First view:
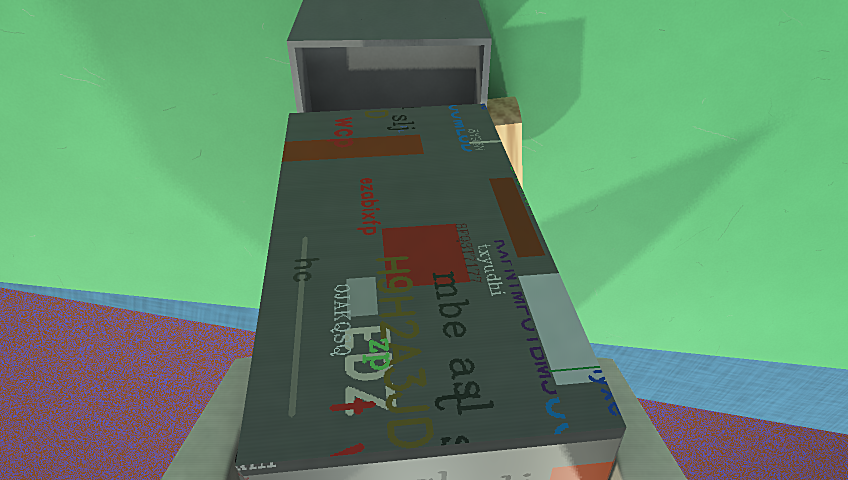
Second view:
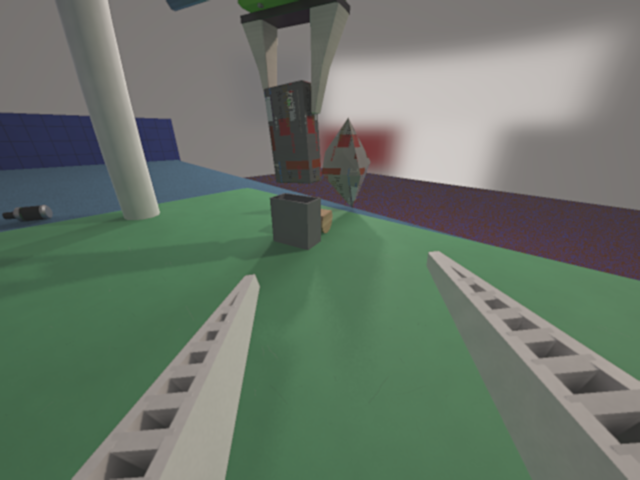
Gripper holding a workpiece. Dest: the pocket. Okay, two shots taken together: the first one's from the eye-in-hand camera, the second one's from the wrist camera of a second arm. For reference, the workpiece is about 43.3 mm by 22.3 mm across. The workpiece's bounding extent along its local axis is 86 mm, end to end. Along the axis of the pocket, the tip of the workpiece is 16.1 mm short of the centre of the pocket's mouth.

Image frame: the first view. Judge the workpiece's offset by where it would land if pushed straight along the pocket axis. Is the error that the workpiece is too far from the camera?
Yes
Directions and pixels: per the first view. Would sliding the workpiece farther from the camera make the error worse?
Yes
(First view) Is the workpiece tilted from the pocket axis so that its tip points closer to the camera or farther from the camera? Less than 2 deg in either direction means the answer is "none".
none
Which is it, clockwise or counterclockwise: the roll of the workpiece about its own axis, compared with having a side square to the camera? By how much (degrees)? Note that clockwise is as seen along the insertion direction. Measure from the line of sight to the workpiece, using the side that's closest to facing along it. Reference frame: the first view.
Clockwise, 4 deg
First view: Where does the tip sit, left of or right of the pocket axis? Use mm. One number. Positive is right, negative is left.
0
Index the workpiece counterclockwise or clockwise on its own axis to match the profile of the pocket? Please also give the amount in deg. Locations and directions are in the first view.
0 deg
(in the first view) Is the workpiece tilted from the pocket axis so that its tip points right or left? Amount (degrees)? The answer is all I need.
Left, 4 deg
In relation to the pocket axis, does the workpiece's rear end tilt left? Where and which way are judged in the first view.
No
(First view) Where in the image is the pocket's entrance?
(391, 93)
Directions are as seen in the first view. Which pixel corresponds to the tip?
(389, 150)
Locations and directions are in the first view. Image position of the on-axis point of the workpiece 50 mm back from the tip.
(409, 299)
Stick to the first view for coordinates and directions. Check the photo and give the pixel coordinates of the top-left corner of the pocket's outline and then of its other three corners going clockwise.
(294, 47), (484, 45), (478, 134), (306, 137)
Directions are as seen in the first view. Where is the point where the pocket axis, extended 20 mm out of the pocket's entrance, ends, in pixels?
(390, 132)
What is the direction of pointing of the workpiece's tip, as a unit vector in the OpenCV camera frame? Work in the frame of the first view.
[-0.11, -0.61, 0.78]
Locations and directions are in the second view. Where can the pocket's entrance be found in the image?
(295, 197)
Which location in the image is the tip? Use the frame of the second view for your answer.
(298, 181)
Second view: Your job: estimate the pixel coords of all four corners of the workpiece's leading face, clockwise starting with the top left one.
(277, 182), (289, 179), (320, 180), (310, 183)
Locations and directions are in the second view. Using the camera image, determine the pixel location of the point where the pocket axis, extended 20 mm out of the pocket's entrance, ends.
(294, 178)
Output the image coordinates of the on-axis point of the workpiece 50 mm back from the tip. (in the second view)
(293, 129)
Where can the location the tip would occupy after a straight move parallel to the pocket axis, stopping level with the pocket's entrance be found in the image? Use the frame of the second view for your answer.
(299, 196)
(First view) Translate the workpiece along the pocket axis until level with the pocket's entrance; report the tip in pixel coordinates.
(390, 118)
